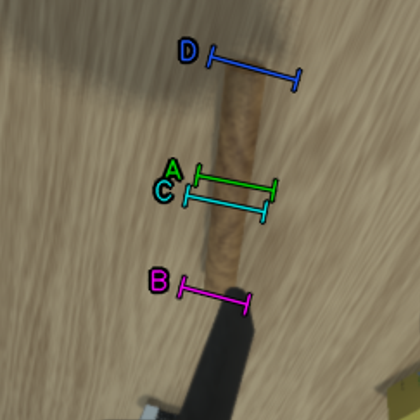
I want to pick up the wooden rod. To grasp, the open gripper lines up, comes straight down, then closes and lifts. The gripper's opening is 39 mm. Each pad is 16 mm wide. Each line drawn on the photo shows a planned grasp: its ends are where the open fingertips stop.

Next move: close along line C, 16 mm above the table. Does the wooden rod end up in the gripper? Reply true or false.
false
